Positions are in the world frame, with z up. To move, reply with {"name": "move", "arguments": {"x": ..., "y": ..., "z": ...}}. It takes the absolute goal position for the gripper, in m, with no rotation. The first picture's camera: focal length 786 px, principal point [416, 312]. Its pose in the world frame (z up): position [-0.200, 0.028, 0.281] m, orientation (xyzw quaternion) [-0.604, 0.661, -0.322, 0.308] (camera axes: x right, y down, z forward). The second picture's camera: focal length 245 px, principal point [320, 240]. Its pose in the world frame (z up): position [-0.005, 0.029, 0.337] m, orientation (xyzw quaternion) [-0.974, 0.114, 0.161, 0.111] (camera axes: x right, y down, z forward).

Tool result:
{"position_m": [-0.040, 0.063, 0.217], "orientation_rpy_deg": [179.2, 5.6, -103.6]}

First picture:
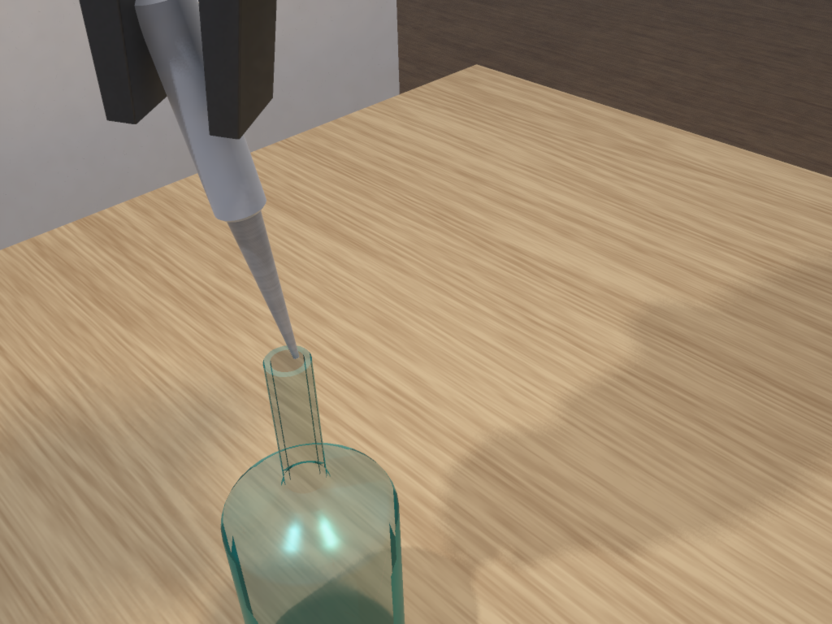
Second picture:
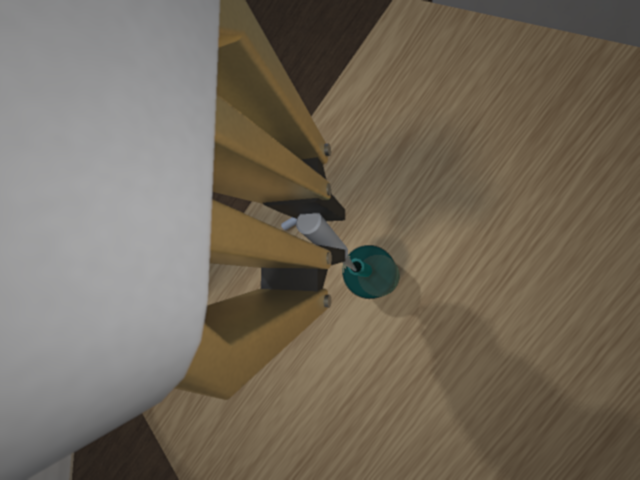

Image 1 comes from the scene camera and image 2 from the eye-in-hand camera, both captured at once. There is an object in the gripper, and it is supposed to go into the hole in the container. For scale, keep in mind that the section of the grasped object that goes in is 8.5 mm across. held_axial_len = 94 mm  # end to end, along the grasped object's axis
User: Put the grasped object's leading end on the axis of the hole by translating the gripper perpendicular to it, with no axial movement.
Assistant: {"name": "move", "arguments": {"x": -0.039, "y": 0.066, "z": 0.217}}
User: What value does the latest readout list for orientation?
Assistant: [179.2, 5.6, -103.6]
